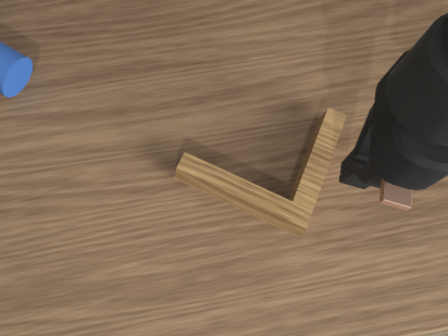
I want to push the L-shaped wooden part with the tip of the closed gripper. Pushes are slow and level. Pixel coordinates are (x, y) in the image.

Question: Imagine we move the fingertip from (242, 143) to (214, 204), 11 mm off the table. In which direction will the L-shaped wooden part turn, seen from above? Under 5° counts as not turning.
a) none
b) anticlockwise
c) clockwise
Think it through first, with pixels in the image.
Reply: In the image, it goes mostly down.
The center of mass is at (276, 178).
The push's line passes left of the center of mass.
Pushing down, left of the center of mass, turns it counterclockwise.
Answer: b
